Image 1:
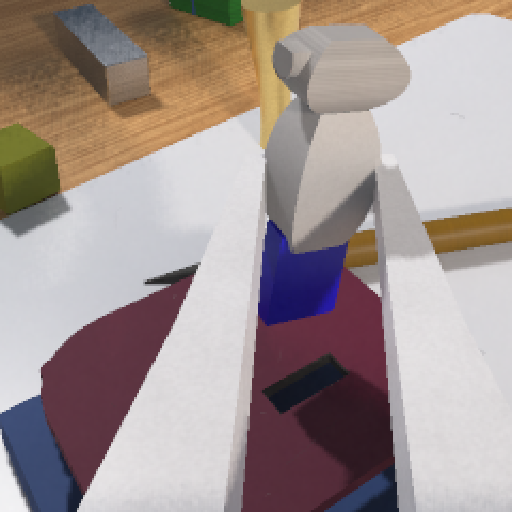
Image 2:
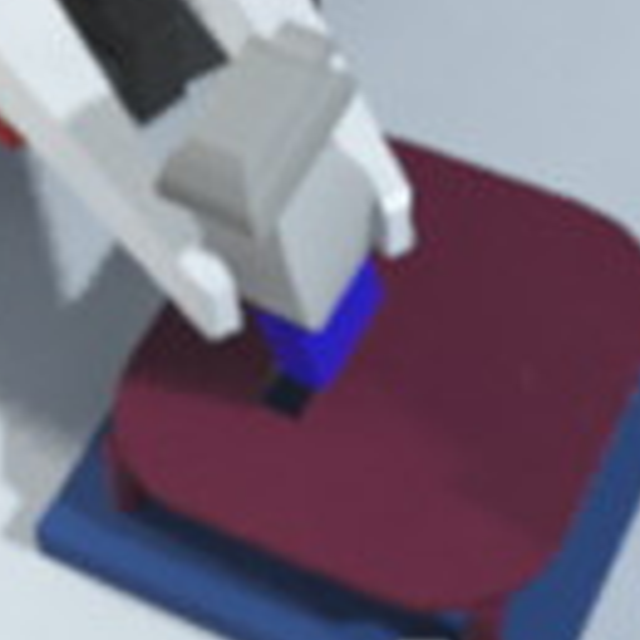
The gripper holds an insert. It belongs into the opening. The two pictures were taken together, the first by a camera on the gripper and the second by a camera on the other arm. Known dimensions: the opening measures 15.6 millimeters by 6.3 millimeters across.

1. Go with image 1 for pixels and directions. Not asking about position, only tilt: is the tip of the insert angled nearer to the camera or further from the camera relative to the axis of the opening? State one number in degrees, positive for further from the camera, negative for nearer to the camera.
-3

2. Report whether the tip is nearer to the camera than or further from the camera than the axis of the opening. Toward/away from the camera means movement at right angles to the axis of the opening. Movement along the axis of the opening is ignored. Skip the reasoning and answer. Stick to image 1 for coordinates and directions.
further

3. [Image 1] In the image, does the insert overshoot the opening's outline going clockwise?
Yes.

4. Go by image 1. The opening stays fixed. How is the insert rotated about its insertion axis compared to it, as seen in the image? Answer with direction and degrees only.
clockwise 5 degrees

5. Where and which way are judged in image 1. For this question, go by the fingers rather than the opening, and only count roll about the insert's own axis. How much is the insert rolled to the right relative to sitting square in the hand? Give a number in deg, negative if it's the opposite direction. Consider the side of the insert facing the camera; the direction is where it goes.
30

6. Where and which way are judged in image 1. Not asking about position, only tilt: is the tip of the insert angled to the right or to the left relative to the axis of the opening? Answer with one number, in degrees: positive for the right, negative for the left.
-12

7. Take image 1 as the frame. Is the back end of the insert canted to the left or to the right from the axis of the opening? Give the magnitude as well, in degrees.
right, 12 degrees
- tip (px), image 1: (292, 309)
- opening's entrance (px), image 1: (306, 382)
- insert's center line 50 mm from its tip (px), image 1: (340, 72)
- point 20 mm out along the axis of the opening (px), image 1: (302, 296)
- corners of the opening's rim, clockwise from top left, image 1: (263, 391), (329, 353), (348, 373), (281, 412)
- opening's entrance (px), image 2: (302, 367)
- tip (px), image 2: (334, 336)
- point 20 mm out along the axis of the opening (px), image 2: (298, 280)
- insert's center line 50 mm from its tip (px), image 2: (258, 141)
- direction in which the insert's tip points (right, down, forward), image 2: [0.22, 0.49, 0.85]
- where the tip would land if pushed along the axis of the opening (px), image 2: (335, 389)
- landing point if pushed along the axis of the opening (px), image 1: (295, 361)

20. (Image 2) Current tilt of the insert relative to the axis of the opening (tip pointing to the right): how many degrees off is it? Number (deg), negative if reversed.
9
